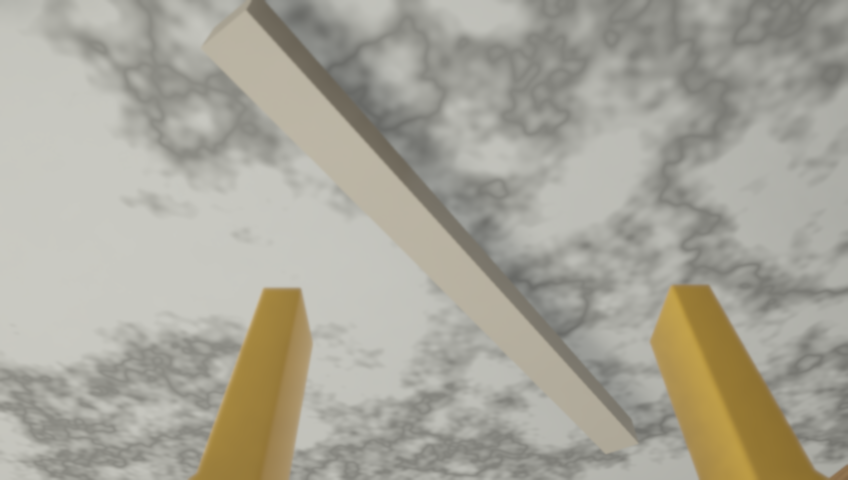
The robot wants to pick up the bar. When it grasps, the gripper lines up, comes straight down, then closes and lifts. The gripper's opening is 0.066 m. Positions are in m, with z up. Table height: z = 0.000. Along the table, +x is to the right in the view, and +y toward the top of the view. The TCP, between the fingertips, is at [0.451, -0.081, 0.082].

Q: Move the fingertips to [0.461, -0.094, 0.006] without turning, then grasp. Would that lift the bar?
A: No.

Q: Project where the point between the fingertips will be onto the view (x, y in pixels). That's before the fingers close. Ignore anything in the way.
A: [493, 151]

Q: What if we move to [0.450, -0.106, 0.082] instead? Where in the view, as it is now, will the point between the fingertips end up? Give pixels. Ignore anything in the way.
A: [469, 393]
